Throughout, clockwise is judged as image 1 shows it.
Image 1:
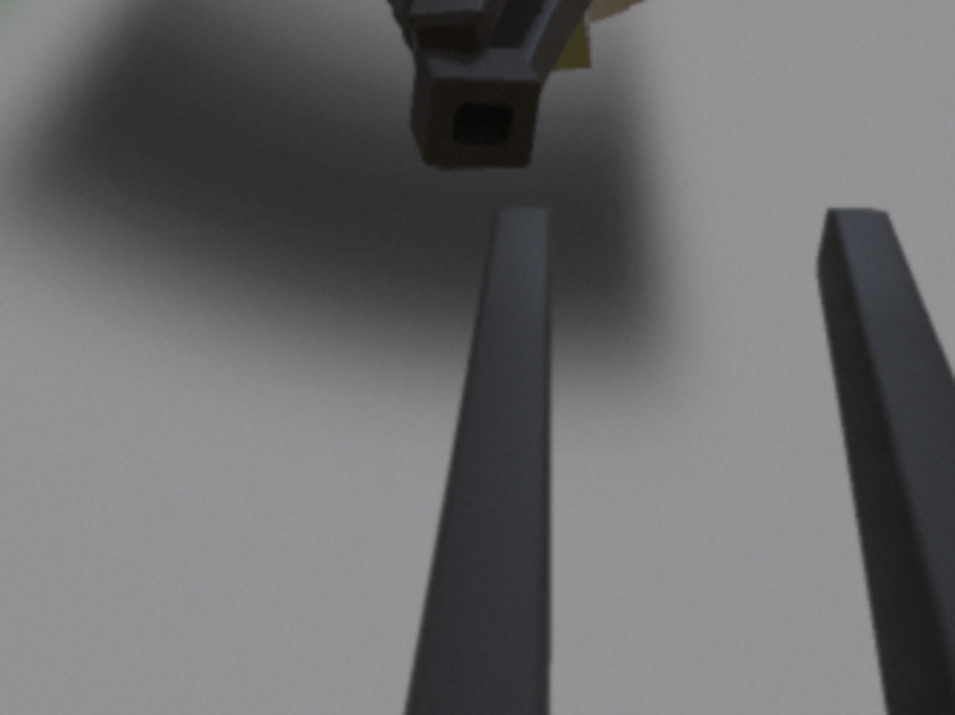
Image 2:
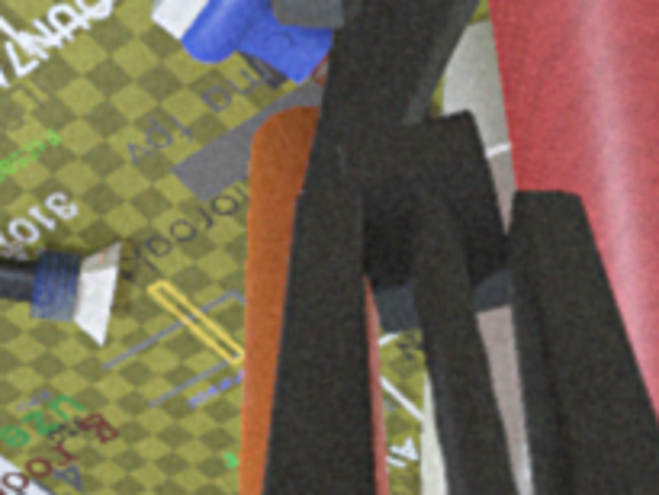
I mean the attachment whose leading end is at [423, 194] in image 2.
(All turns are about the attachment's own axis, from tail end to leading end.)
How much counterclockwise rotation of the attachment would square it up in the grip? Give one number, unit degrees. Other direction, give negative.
16
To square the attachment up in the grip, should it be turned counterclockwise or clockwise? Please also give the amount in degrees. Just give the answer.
Counterclockwise, 16°
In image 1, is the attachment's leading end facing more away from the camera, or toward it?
Toward
